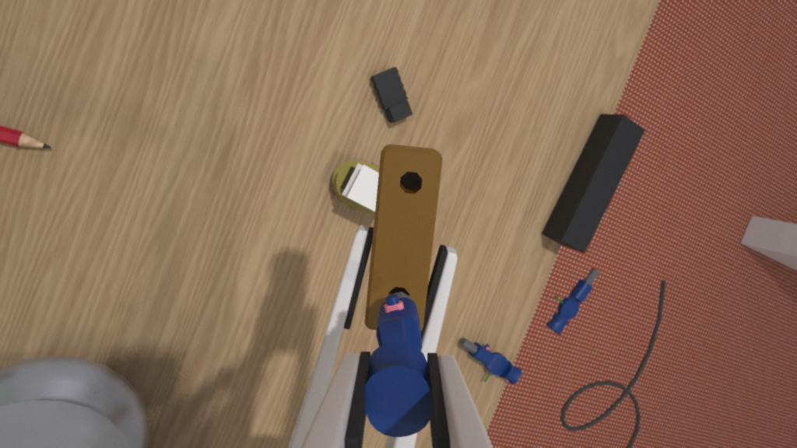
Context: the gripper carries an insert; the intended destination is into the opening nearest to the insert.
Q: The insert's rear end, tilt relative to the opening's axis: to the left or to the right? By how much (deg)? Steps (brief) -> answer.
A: Tip at [399, 302]
50 mm back along its center line: [398, 364]
If it were straight, that would be at [399, 366]
The difference has a component of 1.2 px to the left
At about 3.98 px/mm, that's 1.2 / 3.98 = 0.3 mm
Its rear end leans asin(0.3 / 50) = 0° that way
=> 0°

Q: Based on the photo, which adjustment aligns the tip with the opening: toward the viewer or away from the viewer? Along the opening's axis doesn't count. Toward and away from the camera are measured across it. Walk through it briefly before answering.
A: Tip at [399, 302], opening at [398, 297]
Gap along the axis ≈ 13.3 mm
Pushed straight in, it lands at [399, 290]
Its miss has a component of 6.8 px toward the viewer
Scale that way ≈ 2.64 px/mm
Offset = 6.8 / 2.64 = 2.6 mm
=> away

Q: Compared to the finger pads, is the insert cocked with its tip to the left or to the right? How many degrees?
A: 0°

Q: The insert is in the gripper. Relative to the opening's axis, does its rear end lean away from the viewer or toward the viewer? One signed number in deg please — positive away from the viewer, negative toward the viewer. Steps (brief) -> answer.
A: If it were straight, the insert would be seen about 19° from end-on
It's seen about 18° from end-on
Its rear end leans 19 - 18 = 1° toward the viewer, so its tip points away from the viewer
=> -1

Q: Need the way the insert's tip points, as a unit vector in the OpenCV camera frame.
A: [0.01, -0.17, 0.98]
